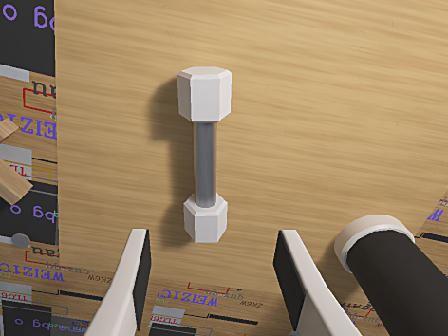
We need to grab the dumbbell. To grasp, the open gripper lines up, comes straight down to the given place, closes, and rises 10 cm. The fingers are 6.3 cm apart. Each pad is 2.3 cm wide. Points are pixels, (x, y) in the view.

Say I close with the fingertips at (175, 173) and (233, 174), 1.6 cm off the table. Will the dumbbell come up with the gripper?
Yes
